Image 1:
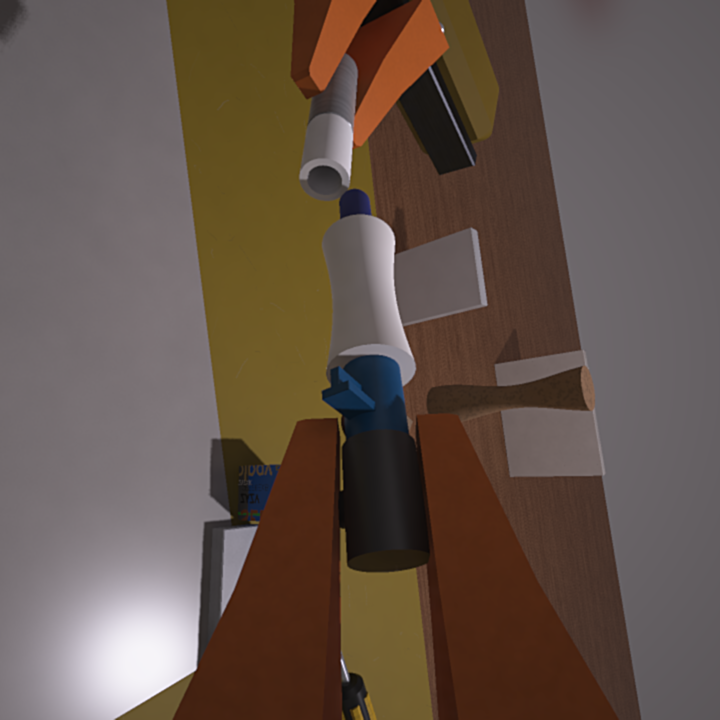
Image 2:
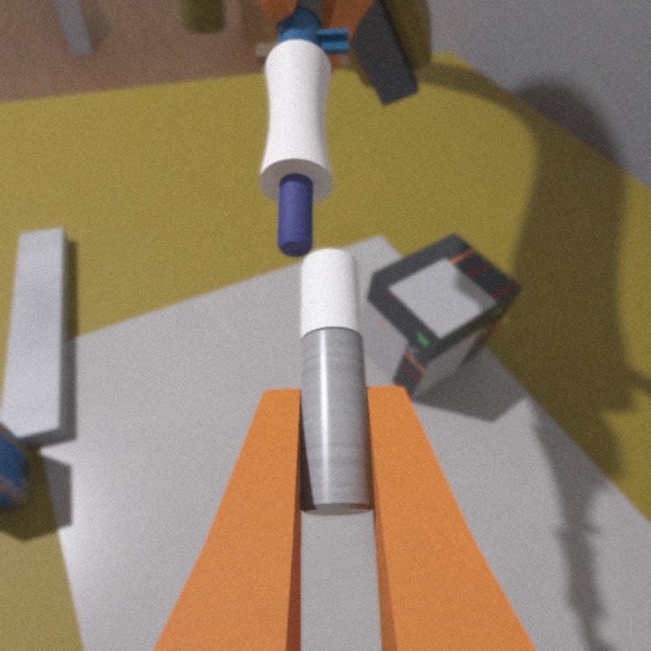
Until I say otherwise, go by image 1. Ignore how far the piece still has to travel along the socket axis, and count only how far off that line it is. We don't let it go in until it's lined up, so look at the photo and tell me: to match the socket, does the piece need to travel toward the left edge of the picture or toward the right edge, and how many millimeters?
Toward the left edge, 6.2 mm
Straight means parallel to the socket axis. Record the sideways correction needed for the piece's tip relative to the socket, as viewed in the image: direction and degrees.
Right, 5°
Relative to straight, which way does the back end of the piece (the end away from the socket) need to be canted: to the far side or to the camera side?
Far side
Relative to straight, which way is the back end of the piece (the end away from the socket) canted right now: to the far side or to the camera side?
Camera side
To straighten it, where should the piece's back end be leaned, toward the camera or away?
It should be leaned away from the camera.
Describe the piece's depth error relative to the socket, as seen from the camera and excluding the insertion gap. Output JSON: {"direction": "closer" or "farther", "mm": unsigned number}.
{"direction": "farther", "mm": 2.7}
